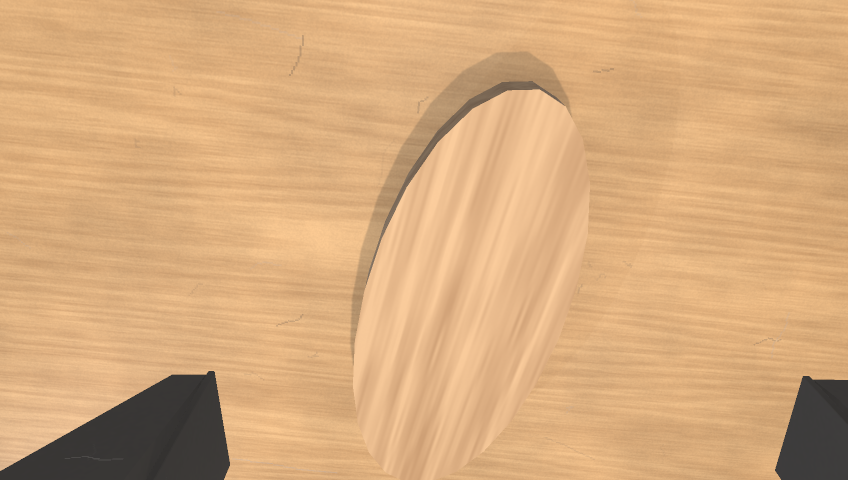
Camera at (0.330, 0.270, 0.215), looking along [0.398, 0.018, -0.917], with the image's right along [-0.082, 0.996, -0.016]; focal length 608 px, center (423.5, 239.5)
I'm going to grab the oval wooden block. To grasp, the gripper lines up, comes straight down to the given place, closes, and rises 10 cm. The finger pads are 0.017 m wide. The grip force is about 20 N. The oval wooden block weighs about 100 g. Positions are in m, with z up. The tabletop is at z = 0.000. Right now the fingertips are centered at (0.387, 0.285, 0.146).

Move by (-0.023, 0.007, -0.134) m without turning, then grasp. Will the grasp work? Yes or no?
No
